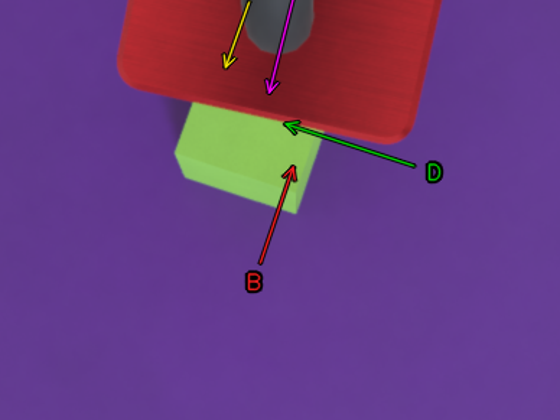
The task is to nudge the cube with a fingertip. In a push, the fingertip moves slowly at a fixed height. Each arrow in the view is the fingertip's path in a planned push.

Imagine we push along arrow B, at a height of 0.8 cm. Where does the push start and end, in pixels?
From [260, 263] to [293, 167]

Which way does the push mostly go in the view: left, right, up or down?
up

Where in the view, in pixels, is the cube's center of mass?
[257, 128]

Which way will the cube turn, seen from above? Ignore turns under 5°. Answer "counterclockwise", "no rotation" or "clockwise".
counterclockwise
